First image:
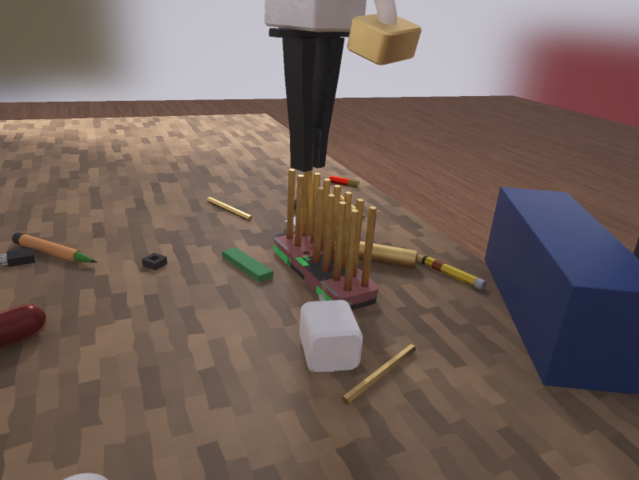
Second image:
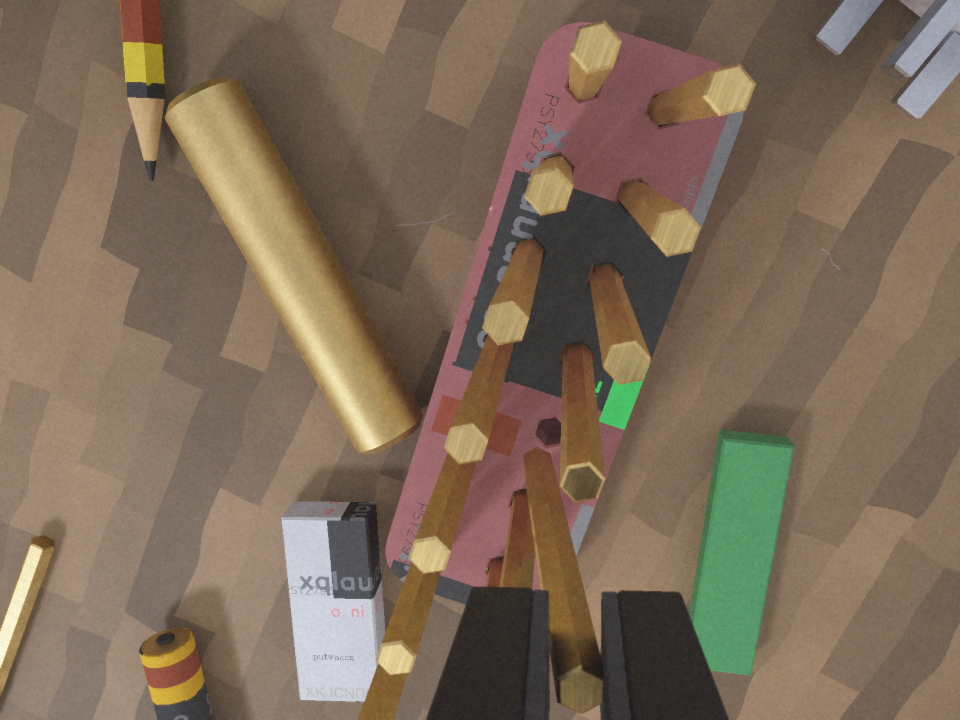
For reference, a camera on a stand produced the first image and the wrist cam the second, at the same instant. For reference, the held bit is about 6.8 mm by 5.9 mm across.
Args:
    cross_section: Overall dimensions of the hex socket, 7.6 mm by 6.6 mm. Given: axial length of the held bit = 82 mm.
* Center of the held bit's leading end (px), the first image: (309, 234)
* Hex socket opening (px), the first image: (306, 252)
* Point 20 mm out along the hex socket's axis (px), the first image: (307, 234)
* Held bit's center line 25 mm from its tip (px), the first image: (309, 211)
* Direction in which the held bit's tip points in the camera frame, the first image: [-0.01, 0.86, 0.50]
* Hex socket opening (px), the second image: (550, 432)
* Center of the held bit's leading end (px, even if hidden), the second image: (536, 460)
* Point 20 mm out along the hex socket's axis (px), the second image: (548, 463)
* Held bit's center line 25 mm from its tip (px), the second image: (545, 506)
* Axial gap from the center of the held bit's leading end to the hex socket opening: 19.0 mm
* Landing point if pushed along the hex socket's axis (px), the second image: (539, 431)
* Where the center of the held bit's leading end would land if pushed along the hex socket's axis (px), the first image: (308, 252)
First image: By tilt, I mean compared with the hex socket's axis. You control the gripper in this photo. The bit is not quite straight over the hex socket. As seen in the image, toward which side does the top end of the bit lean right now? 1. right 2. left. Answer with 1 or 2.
2
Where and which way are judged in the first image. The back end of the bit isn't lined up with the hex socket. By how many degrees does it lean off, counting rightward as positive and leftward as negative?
-3°
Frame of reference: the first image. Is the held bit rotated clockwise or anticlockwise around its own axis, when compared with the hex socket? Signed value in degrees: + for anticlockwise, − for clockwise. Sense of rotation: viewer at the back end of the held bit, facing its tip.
19
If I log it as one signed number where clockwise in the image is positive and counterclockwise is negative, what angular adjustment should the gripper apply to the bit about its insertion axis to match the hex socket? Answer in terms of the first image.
19°
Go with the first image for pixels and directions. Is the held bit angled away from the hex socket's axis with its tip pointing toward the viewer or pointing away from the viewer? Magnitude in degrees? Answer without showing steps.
5 degrees away
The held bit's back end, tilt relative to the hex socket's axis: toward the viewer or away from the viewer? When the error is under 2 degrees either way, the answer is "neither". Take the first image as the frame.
Toward
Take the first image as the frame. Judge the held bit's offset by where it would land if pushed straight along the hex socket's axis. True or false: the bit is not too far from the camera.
False
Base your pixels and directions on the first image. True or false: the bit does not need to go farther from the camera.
True
